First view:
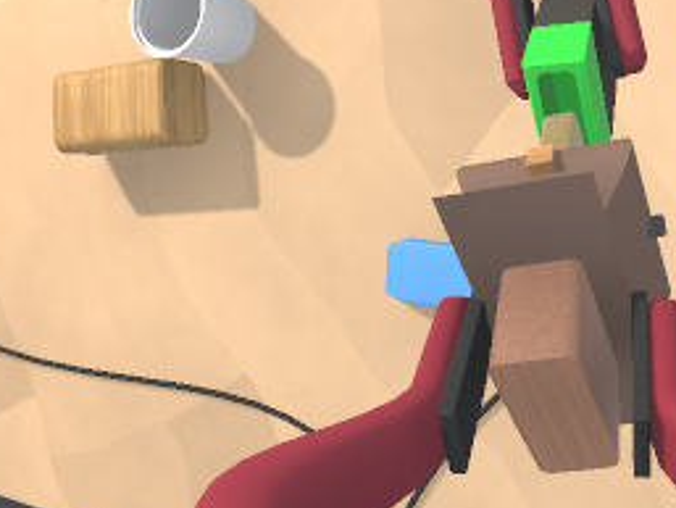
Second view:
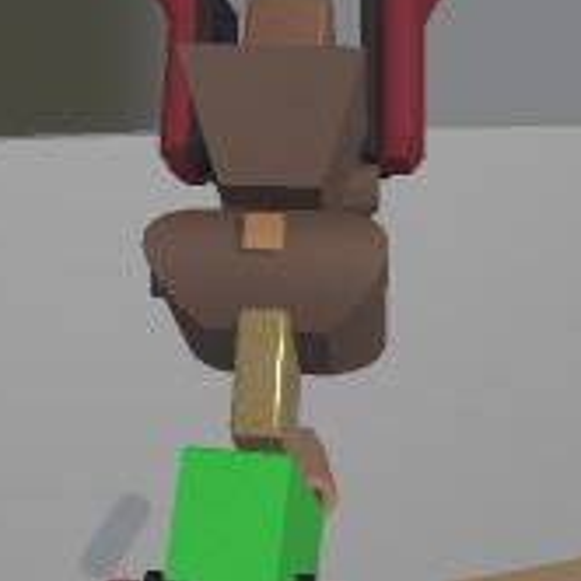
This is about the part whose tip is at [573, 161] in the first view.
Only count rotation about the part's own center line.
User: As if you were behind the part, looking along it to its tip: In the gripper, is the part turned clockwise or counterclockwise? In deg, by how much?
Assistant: counterclockwise, 11.2°
